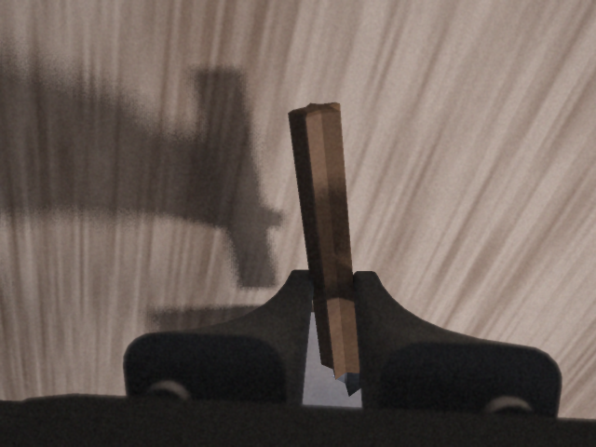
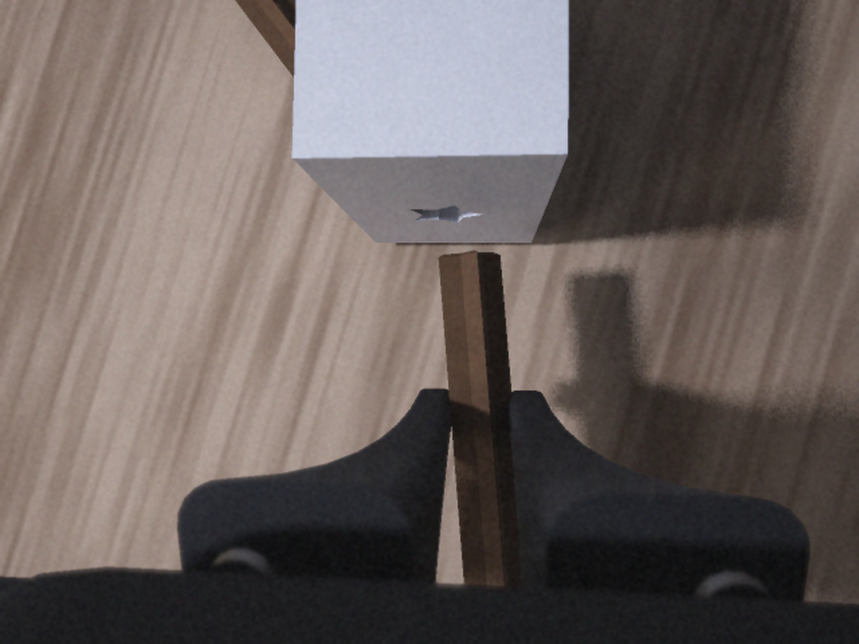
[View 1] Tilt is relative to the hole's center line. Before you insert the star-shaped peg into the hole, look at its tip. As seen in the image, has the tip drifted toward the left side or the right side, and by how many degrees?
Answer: The right side, 5 degrees

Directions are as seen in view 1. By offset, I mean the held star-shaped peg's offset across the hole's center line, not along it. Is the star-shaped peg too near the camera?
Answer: Yes

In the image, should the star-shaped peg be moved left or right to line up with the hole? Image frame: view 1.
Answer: Right

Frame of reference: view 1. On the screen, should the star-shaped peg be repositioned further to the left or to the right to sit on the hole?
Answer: It should be repositioned further to the right.

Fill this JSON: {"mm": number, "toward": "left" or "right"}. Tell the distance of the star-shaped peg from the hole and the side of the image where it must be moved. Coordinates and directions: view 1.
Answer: {"mm": 4.2, "toward": "right"}
